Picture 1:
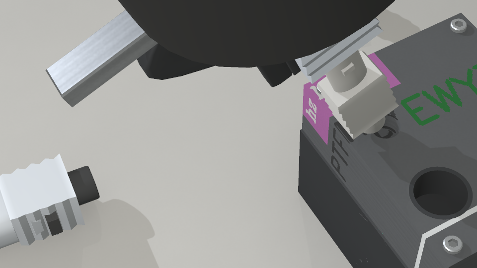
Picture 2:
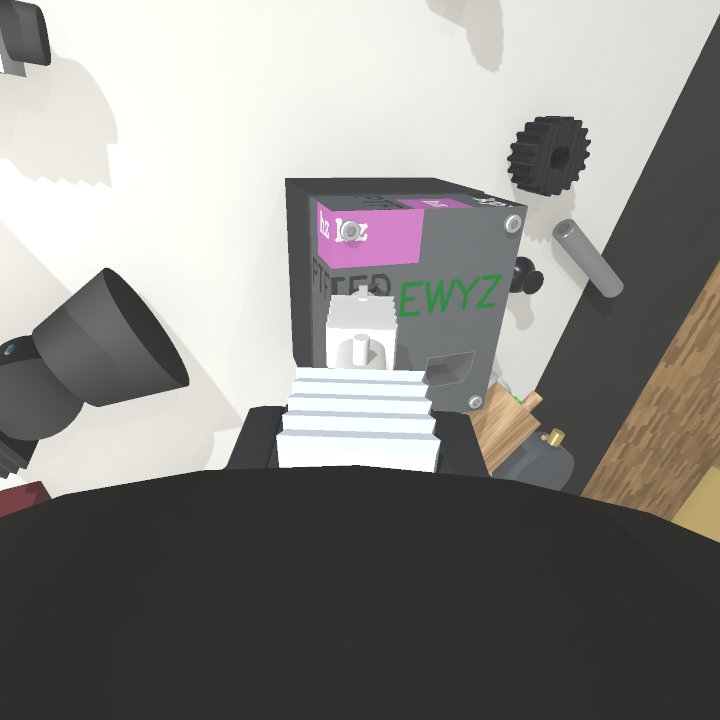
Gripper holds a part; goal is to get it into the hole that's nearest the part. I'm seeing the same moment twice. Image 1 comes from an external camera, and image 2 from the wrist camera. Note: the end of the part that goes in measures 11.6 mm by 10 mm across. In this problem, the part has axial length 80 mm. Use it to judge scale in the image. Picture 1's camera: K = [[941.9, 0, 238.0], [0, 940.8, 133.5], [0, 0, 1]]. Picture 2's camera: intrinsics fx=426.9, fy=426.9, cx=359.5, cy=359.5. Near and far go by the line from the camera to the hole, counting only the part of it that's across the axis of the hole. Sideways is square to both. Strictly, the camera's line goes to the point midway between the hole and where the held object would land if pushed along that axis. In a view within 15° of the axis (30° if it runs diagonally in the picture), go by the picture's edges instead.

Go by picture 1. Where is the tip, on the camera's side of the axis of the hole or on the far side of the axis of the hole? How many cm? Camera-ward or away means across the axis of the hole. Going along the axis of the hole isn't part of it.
0.20 cm to the camera's side
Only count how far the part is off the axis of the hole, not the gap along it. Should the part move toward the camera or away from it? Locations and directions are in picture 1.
away
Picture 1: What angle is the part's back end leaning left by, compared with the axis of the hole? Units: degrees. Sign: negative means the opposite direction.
15
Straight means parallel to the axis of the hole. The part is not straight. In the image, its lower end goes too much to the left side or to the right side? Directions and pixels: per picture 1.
right
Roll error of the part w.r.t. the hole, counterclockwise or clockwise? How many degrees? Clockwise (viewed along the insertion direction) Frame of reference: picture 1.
1° counterclockwise
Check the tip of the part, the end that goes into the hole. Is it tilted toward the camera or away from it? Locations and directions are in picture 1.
Away from it
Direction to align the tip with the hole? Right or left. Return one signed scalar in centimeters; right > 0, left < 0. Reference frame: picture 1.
0.49
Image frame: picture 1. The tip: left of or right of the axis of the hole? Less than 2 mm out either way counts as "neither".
left
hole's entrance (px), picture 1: (385, 125)
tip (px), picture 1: (370, 121)
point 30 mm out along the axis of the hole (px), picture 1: (393, 68)
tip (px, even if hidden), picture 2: (362, 304)
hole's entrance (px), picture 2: (372, 303)
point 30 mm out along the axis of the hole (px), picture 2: (410, 343)
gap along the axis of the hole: 0.42 cm
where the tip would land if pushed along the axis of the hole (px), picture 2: (358, 299)
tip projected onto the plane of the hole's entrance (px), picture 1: (369, 128)
